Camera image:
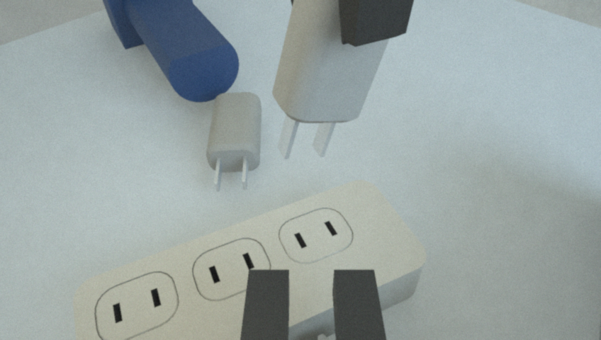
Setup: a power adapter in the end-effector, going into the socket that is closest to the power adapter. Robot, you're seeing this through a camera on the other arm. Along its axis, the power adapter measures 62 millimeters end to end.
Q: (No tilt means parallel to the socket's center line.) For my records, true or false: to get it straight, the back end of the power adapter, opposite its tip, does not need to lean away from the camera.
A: True

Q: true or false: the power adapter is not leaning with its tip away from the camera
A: true

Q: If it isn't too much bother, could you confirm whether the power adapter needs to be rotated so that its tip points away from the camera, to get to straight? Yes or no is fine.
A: Yes

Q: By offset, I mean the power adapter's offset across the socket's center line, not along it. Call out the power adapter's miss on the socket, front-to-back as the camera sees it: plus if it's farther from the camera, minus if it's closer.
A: +5.5 mm

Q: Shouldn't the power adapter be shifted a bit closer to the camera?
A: Yes

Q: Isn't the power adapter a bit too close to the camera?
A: No

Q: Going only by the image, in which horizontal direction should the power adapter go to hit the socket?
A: Rightward

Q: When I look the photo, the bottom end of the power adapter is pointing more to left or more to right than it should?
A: left

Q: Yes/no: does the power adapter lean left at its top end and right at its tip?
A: no
